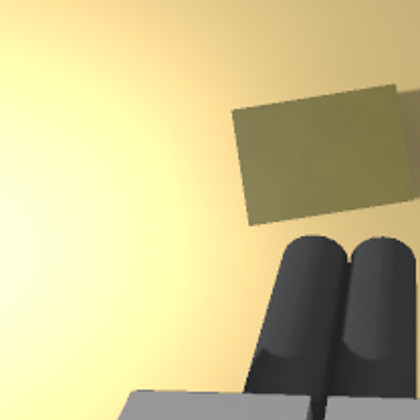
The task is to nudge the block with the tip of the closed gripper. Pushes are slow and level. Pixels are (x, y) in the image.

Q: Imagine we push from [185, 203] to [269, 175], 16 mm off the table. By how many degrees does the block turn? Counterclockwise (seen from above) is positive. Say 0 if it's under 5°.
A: 0
